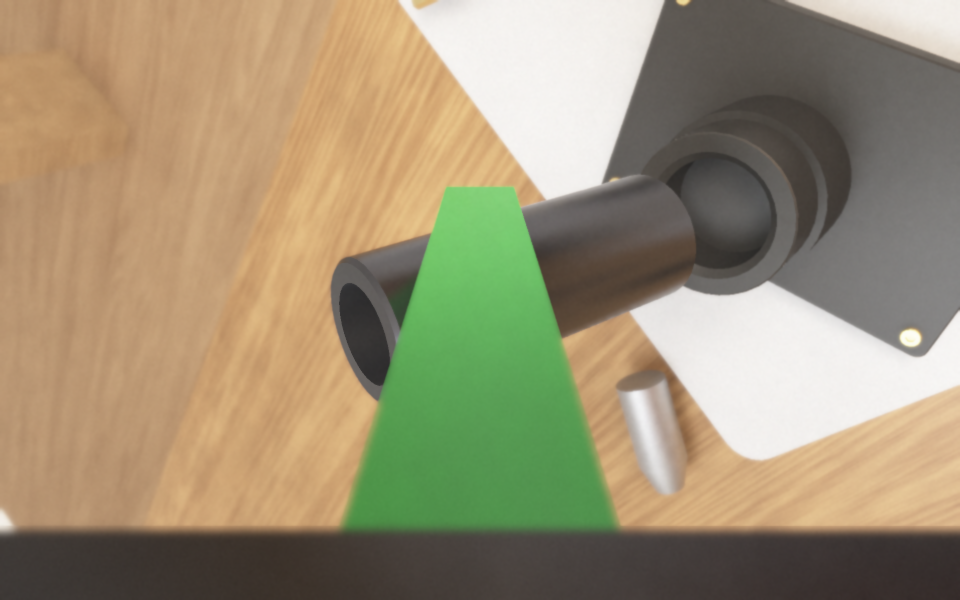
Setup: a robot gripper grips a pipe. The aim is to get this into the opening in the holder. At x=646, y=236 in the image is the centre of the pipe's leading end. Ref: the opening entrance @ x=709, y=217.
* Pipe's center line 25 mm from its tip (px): x=557, y=267
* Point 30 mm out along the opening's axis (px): x=654, y=258
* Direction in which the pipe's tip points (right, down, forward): [0.82, -0.29, 0.50]
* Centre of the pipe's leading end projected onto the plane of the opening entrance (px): x=690, y=206
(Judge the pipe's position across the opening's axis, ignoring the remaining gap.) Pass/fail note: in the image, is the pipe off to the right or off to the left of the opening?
Off to the left
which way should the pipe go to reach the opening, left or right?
right
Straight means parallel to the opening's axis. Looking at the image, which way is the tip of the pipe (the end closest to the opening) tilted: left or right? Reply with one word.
right
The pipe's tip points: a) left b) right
b
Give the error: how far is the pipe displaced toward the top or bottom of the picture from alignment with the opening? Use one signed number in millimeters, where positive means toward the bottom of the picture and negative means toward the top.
-1.6 mm
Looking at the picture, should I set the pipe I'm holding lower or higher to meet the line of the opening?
lower
